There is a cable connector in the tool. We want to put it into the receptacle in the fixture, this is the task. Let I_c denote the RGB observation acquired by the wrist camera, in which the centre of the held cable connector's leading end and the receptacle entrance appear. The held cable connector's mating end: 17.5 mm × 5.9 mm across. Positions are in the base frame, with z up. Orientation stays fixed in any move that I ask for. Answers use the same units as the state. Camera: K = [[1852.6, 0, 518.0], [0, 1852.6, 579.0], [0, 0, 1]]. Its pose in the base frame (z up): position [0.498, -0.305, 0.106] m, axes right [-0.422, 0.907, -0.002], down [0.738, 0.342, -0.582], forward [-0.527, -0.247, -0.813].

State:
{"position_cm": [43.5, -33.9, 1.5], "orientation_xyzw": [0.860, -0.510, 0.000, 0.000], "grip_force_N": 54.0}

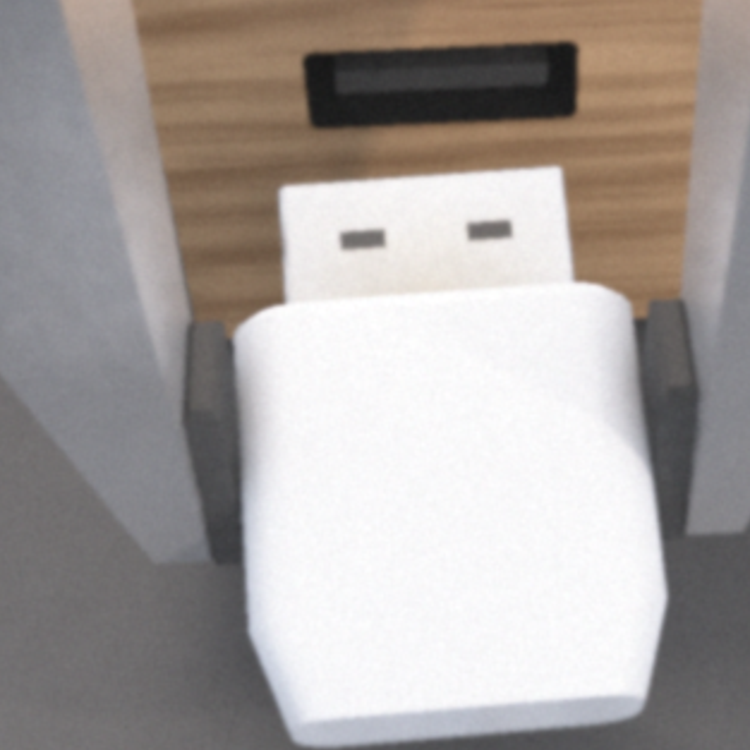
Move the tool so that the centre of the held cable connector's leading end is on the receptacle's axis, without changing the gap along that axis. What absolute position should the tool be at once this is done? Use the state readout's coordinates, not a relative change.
[43.4, -33.8, 1.5]
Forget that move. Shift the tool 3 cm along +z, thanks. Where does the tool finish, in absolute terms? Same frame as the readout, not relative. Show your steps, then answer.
Now at [43.5, -33.9, 1.5]
Move by [0.0, 0.0, 3.0]
x: 43.5 + 0.0 = 43.5
y: -33.9 + 0.0 = -33.9
z: 1.5 + 3.0 = 4.5
Answer: [43.5, -33.9, 4.5]
